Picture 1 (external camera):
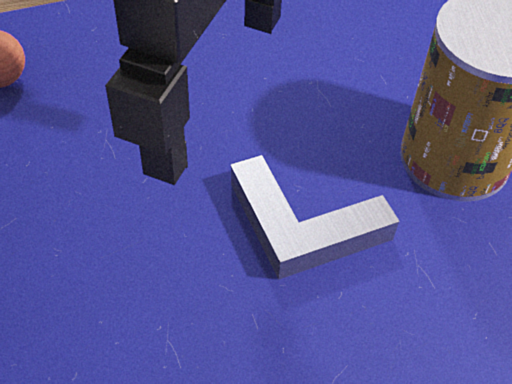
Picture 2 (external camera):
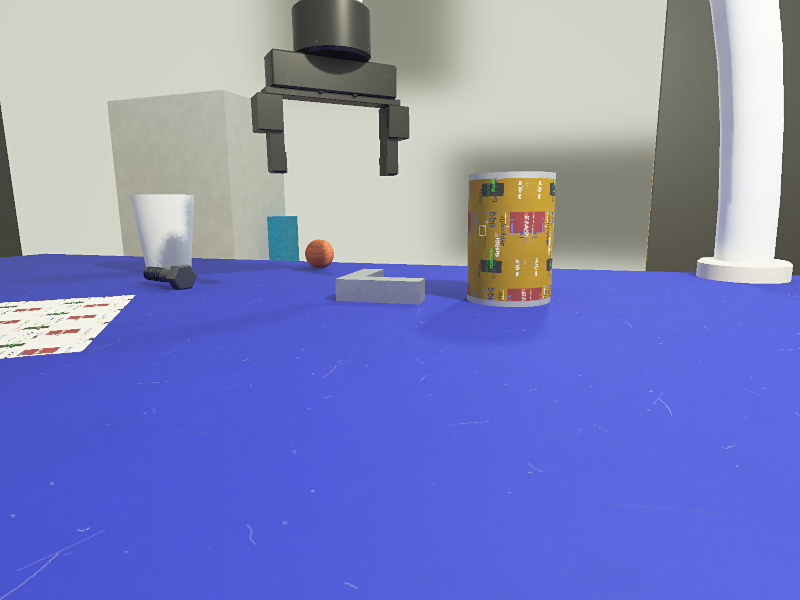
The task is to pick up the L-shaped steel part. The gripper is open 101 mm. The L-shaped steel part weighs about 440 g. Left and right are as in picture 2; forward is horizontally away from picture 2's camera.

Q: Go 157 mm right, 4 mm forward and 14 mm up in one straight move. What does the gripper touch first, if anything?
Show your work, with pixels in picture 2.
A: Path of the gripper's tip: (336, 174) to (497, 158)
Height above the table: 114 mm to 129 mm
Nothing is in the way.
Answer: Nothing
